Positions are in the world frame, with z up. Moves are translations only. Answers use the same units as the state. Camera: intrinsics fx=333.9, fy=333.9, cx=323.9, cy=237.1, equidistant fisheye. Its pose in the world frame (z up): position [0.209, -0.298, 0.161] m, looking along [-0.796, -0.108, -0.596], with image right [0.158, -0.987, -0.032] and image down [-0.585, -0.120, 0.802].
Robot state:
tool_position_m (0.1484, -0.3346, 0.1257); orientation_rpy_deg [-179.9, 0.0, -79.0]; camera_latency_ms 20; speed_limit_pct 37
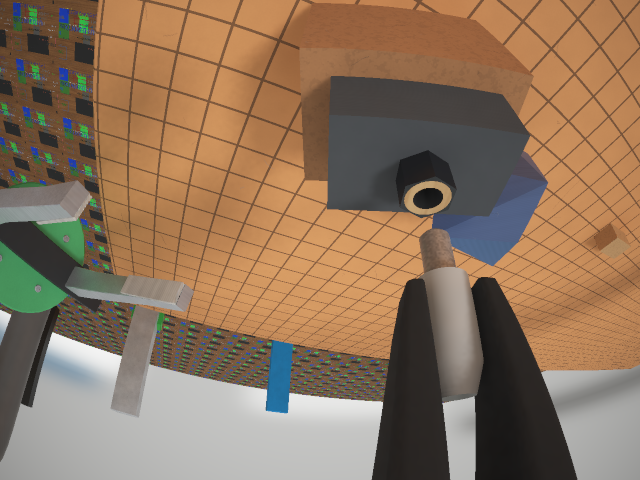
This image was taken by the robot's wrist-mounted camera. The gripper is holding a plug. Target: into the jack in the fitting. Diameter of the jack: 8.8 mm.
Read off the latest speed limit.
37%
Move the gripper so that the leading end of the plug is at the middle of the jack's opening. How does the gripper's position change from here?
(0.0017, 0.0003, -0.0114)
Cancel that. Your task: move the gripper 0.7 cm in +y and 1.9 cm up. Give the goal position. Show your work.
Now at (0.1484, -0.3346, 0.1257)
Move by (0.0000, 0.0070, 0.0190)
x: 0.1484 + 0.0000 = 0.1484
y: -0.3346 + 0.0070 = -0.3276
z: 0.1257 + 0.0190 = 0.1447
So: (0.1484, -0.3276, 0.1447)
